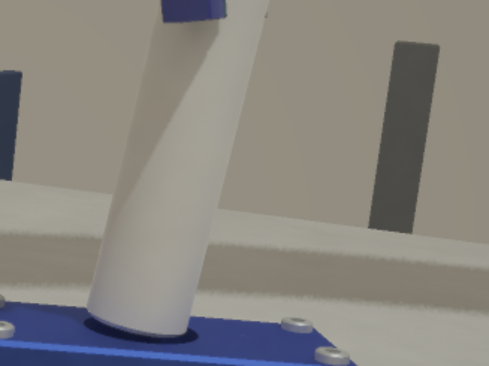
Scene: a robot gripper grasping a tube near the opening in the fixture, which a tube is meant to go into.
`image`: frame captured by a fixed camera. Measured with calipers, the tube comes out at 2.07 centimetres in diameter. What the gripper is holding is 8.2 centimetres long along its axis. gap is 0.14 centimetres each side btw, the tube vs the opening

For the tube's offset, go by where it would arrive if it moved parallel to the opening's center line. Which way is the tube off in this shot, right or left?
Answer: It's off to the left.
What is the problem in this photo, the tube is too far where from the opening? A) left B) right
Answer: A
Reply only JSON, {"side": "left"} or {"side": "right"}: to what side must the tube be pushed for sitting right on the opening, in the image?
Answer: {"side": "right"}
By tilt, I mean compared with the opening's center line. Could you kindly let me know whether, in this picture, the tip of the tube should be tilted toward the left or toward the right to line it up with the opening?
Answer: The tip should be tilted toward the right.
